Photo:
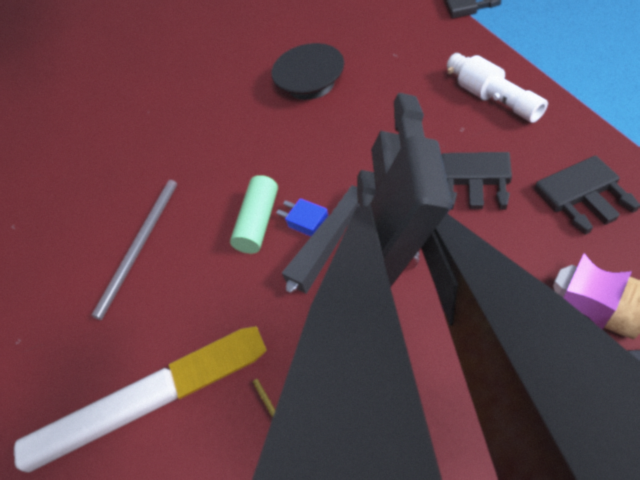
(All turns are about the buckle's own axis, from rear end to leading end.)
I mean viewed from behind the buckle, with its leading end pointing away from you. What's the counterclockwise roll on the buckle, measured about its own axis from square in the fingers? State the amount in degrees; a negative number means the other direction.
-17
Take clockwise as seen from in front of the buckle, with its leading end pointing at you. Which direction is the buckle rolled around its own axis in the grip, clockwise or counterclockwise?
counterclockwise
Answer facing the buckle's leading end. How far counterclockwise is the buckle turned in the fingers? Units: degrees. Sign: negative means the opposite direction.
17
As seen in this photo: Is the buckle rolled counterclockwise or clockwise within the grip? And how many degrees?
clockwise, 17 degrees
